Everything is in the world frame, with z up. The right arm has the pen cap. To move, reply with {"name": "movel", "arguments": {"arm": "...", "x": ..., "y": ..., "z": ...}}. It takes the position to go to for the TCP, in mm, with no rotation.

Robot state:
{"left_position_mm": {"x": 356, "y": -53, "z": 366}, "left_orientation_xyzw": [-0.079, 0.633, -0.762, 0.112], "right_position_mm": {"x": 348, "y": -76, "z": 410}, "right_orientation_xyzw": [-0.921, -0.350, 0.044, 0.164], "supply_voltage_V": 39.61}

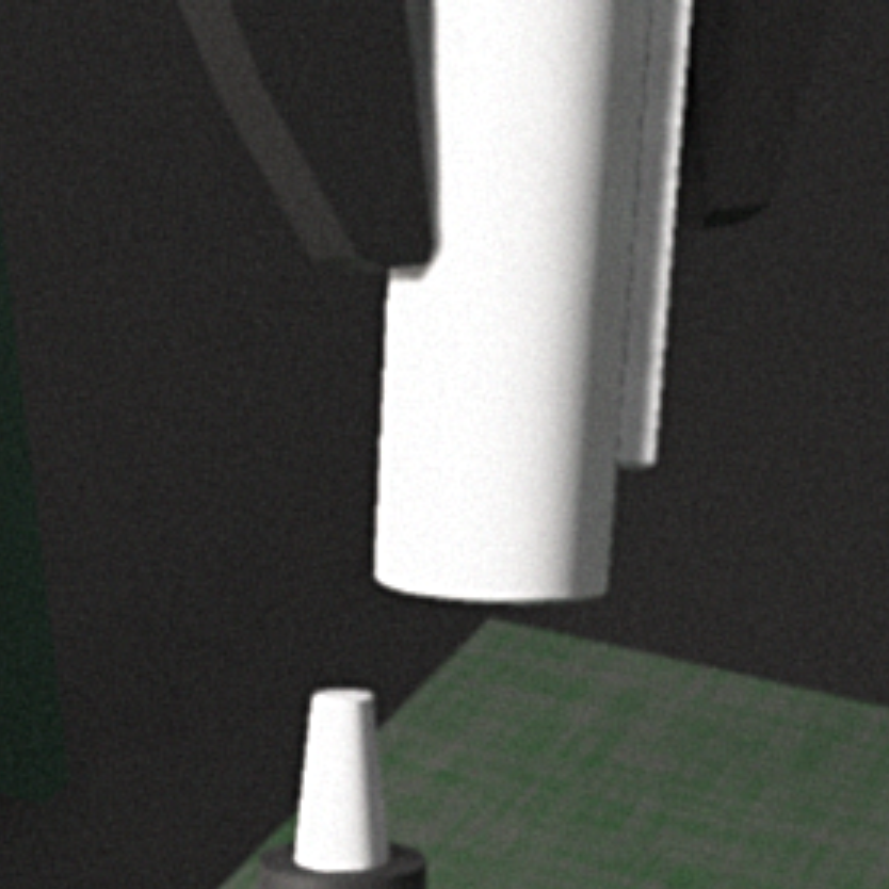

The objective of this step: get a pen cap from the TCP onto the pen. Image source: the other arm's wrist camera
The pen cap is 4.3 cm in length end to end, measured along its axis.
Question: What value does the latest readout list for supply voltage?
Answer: 39.61 V
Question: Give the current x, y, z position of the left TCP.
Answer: {"x": 356, "y": -53, "z": 366}
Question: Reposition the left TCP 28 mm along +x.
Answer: {"name": "movel", "arguments": {"arm": "left", "x": 384, "y": -53, "z": 366}}
